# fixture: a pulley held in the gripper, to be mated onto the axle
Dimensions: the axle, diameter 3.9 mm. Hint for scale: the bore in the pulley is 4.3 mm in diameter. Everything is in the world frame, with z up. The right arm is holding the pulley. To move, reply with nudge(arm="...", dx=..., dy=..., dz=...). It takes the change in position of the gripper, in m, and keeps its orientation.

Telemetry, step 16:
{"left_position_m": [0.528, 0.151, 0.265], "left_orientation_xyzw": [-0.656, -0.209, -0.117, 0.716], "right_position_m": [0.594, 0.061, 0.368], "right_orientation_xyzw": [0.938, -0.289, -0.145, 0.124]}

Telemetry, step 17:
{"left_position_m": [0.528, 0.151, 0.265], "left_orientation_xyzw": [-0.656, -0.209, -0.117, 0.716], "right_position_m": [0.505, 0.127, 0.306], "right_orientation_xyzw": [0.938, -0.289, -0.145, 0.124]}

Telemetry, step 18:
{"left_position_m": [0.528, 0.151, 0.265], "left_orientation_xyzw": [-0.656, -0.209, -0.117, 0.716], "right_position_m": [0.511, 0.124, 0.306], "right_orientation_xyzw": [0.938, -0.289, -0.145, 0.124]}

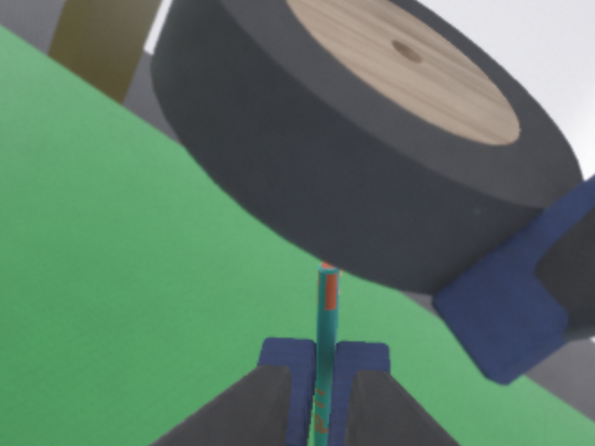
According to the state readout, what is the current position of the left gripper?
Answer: [0.528, 0.151, 0.265]
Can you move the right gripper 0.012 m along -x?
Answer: nudge(arm="right", dx=-0.012, dy=0.000, dz=0.000)
